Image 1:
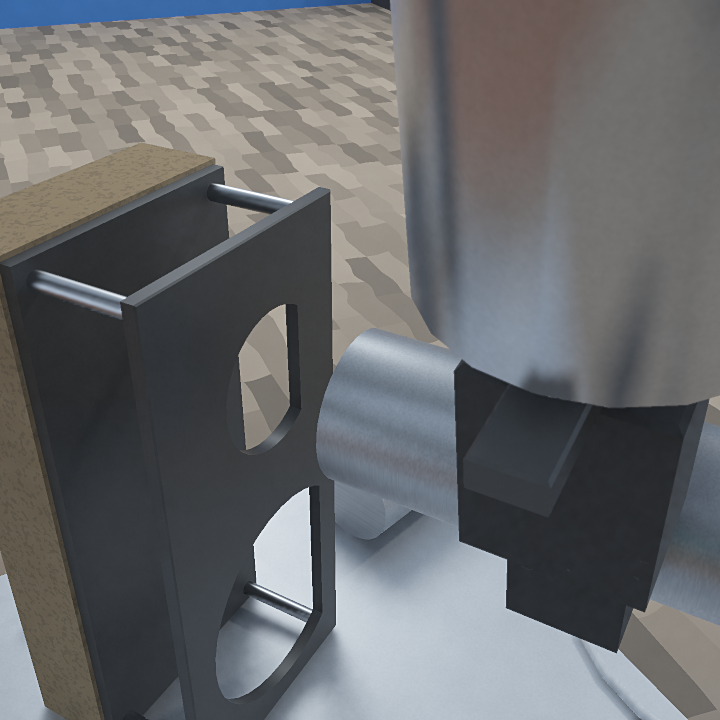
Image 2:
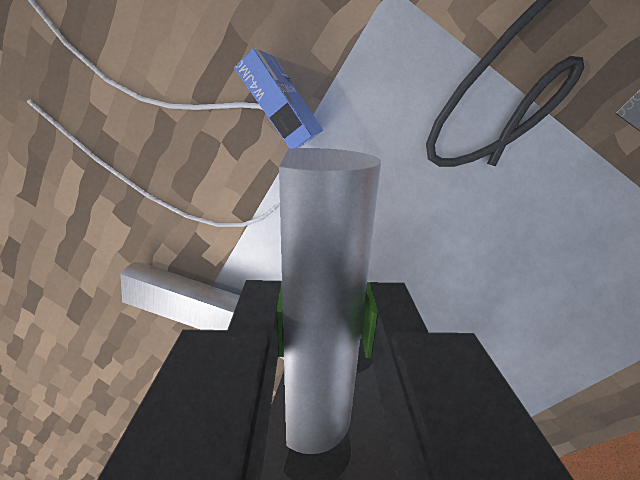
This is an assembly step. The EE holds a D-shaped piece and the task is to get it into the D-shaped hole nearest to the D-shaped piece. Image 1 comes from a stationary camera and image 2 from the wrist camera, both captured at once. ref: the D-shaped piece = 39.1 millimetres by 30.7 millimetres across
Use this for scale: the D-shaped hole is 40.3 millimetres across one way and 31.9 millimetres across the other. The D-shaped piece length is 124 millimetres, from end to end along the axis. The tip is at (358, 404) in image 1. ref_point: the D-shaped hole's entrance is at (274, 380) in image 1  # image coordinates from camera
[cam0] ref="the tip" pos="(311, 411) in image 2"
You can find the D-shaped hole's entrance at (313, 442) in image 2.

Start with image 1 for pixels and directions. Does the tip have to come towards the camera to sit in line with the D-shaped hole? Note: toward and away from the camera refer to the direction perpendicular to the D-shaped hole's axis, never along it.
yes

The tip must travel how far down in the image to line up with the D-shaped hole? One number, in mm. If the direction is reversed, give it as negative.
0.9

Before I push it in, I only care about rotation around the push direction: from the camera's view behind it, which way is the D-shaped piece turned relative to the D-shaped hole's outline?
Counterclockwise
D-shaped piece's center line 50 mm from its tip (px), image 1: (553, 468)
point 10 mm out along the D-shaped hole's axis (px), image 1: (307, 390)
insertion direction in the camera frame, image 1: [-0.87, -0.26, 0.42]
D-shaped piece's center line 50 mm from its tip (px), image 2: (313, 334)
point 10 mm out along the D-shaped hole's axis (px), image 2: (314, 430)
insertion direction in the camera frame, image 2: [-0.03, 0.90, 0.43]
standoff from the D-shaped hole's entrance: 23.8 mm
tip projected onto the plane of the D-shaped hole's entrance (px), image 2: (310, 441)
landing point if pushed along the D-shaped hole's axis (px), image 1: (278, 377)
